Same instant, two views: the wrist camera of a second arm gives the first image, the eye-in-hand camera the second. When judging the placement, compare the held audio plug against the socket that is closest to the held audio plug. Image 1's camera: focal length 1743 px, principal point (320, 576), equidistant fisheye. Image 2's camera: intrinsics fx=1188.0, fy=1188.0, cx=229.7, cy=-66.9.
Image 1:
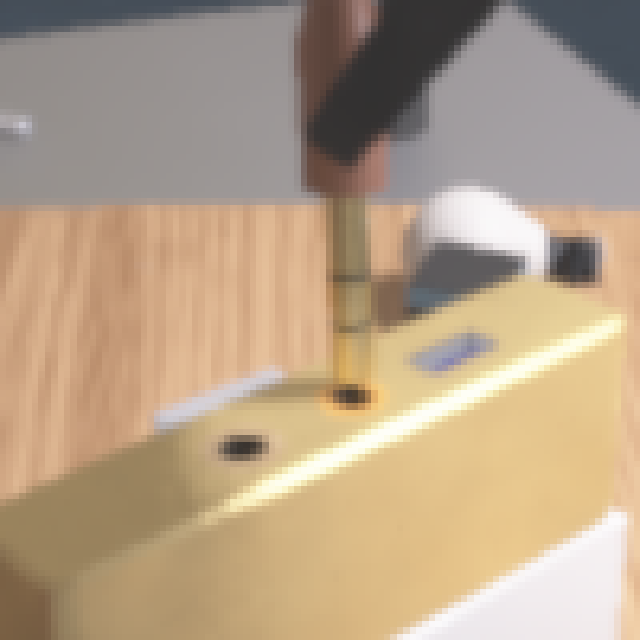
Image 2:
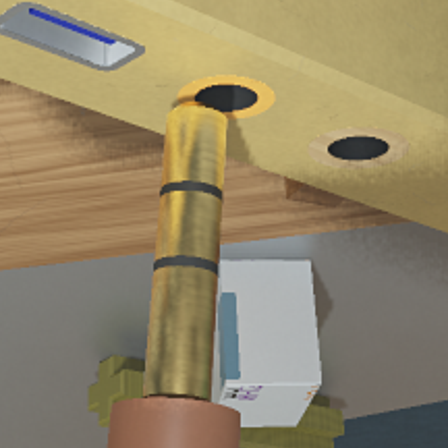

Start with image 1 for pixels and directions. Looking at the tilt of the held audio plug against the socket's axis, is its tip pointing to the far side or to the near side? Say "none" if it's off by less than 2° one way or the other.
Near side
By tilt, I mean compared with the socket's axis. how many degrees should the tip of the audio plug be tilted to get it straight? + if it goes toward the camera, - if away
-3°
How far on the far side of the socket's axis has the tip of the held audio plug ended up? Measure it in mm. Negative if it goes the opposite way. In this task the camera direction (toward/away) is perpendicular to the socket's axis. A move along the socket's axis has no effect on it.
3.0
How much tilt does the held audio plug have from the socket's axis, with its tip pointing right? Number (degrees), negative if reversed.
1
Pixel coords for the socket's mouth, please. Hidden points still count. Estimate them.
(352, 397)
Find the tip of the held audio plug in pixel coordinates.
(353, 379)
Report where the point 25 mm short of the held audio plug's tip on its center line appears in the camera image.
(346, 217)
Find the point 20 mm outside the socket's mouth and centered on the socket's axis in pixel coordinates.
(348, 272)
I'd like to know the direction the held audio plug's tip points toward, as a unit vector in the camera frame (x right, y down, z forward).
[0.04, 0.84, 0.53]
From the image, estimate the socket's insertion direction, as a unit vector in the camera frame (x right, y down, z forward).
[0.03, 0.82, 0.58]
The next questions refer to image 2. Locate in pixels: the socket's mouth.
(226, 98)
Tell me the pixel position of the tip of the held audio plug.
(197, 110)
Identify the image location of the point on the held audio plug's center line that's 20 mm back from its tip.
(183, 301)
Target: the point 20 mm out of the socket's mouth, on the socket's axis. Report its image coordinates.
(225, 286)
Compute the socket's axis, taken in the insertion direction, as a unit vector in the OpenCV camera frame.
[0.00, -0.83, 0.56]
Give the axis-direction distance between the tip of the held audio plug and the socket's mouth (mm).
1.3
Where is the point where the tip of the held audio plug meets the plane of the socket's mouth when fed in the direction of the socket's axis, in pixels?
(197, 99)
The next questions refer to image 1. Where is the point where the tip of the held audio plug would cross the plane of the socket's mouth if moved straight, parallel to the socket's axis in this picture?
(353, 387)
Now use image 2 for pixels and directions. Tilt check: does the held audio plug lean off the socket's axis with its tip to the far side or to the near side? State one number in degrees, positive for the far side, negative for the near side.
-1
